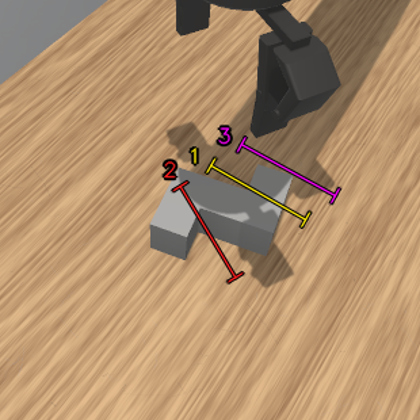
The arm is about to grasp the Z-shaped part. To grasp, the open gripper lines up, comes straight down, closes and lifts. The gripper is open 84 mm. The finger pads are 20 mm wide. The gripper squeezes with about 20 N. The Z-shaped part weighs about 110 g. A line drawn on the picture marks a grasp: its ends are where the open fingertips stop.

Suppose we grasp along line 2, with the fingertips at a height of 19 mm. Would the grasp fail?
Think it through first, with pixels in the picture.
Open fingertips: (180, 186) and (235, 277)
Way in: a finger hits the Z-shaped part at (173, 178).
Answer: Yes
